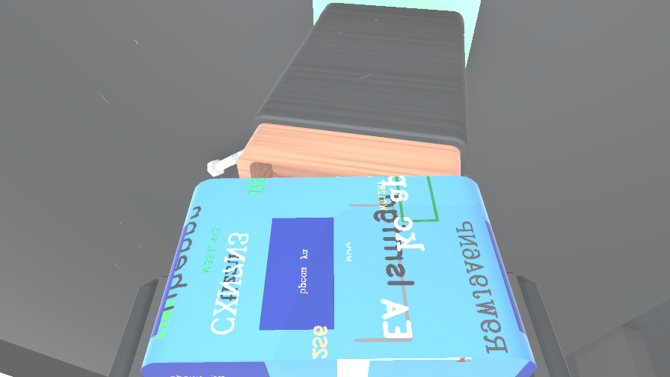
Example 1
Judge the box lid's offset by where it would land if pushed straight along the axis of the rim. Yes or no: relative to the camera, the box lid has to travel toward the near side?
No
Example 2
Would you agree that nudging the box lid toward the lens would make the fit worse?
Yes
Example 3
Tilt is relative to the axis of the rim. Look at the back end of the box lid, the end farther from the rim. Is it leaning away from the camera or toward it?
Away
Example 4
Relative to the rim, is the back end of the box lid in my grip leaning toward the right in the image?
Yes
